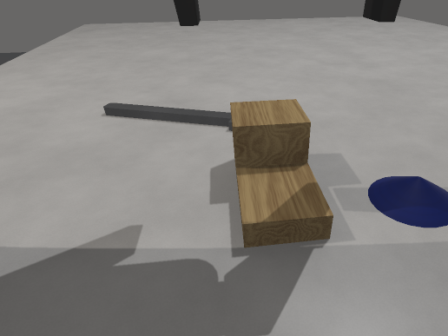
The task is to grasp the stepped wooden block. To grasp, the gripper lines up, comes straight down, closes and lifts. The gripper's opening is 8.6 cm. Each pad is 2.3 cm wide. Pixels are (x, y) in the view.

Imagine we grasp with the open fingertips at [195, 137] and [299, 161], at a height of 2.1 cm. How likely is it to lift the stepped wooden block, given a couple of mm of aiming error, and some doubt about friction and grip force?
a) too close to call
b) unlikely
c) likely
b
